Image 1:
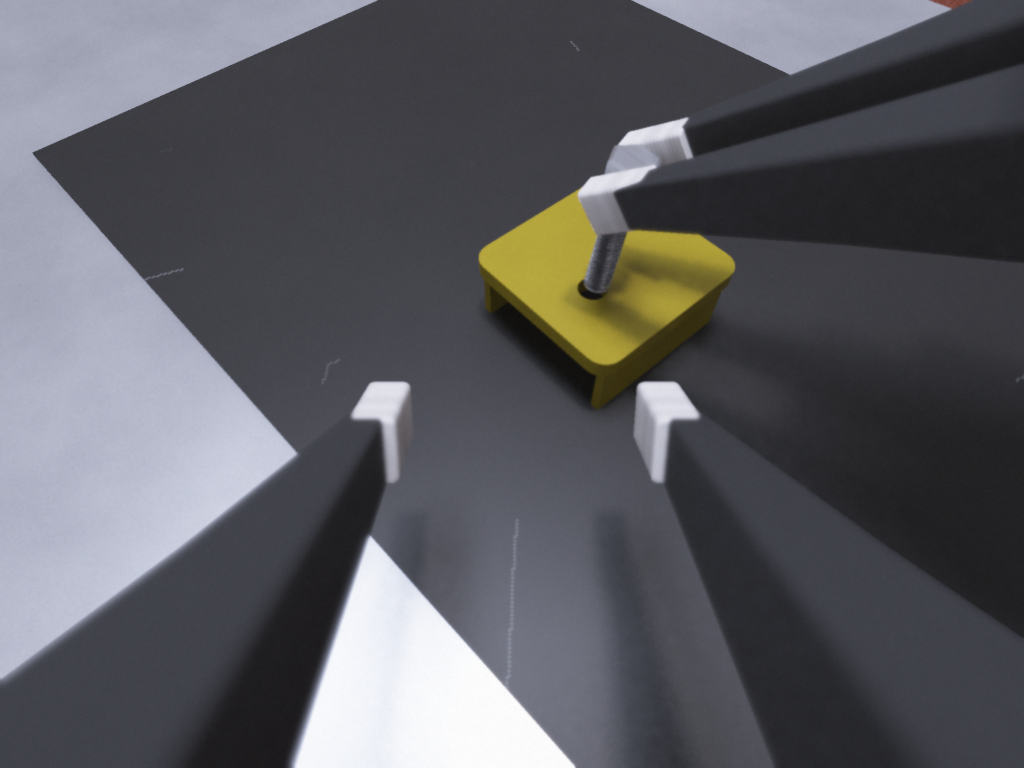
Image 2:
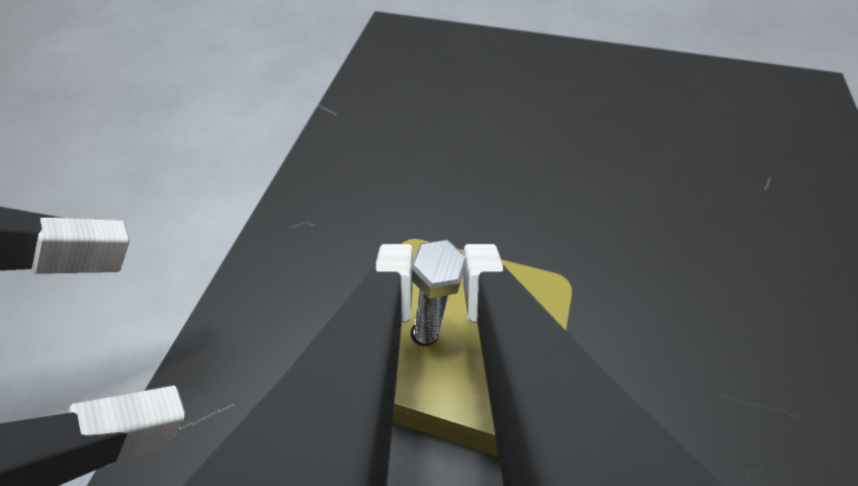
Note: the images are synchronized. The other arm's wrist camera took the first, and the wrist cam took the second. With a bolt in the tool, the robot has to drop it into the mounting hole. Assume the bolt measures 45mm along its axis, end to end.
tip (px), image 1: (596, 284)
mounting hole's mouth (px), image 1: (592, 288)
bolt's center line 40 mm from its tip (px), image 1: (630, 174)
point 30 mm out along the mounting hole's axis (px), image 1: (604, 213)
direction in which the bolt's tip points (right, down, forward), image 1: [-0.11, 0.57, 0.82]
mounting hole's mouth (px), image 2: (424, 332)
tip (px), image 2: (426, 332)
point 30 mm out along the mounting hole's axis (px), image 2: (424, 282)
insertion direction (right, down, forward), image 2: [0.00, 0.60, 0.80]
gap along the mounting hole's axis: 2.1 mm
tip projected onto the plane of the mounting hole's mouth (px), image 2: (426, 335)
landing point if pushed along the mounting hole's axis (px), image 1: (595, 288)
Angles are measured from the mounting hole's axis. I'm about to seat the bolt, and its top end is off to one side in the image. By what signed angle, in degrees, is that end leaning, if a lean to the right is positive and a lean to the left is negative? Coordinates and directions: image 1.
6°
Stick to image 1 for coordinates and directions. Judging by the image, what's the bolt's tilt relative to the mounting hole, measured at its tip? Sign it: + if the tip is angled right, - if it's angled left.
-6°
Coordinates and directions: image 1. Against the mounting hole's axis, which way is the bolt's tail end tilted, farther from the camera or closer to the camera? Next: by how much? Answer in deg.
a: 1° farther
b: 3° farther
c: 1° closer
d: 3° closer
b
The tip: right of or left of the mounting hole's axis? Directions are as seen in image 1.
right
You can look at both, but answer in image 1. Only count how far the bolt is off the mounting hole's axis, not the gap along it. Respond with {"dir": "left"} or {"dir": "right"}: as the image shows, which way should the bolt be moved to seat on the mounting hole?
{"dir": "left"}
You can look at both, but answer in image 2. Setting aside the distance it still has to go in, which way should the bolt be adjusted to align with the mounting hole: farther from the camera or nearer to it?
Farther
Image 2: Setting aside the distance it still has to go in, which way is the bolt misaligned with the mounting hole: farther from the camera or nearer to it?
Nearer
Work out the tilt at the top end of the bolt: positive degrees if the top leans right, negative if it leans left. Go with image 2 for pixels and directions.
+4°
